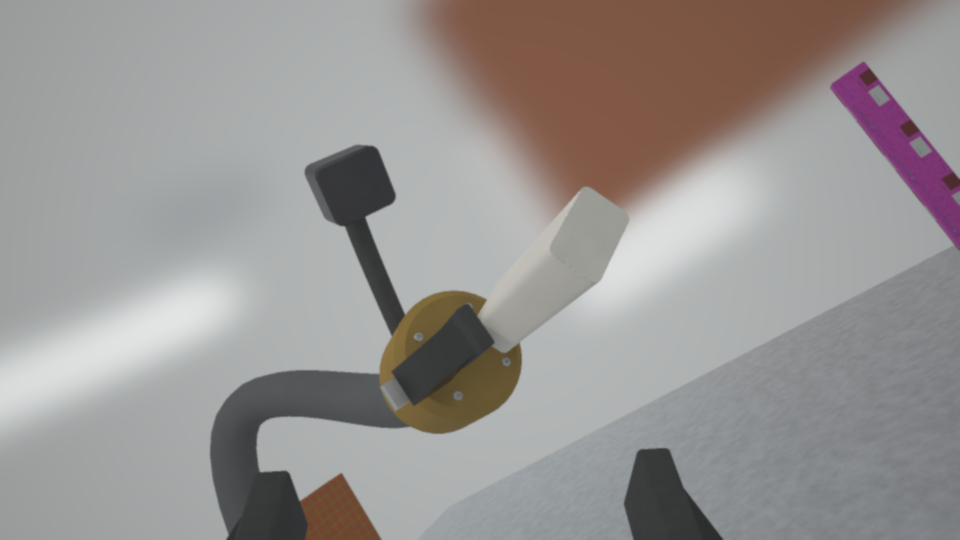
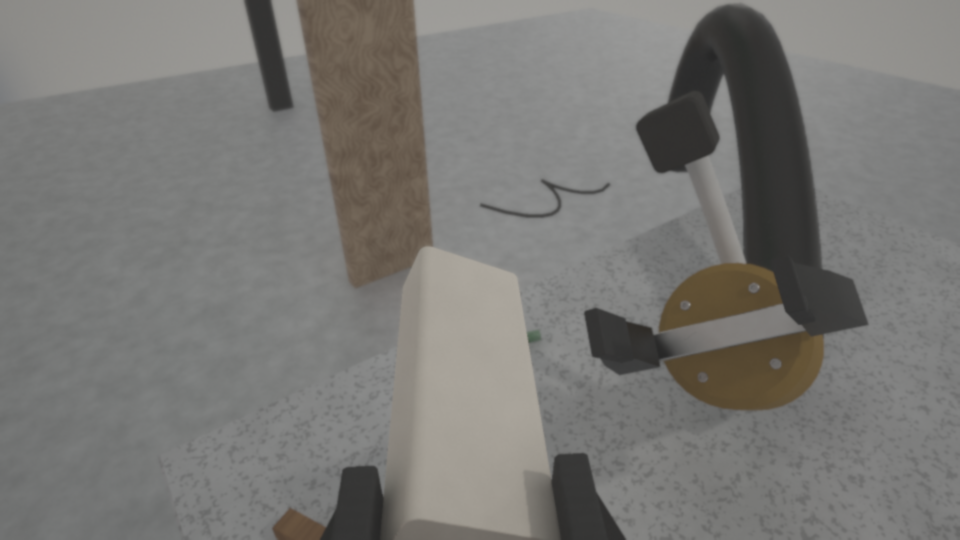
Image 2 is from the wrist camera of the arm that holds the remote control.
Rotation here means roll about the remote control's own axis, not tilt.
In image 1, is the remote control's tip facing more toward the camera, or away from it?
toward
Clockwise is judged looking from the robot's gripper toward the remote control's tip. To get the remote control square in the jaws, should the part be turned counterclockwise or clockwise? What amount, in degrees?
24° counterclockwise
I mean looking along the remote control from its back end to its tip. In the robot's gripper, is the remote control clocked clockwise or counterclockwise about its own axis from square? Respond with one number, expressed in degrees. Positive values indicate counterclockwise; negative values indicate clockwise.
-24
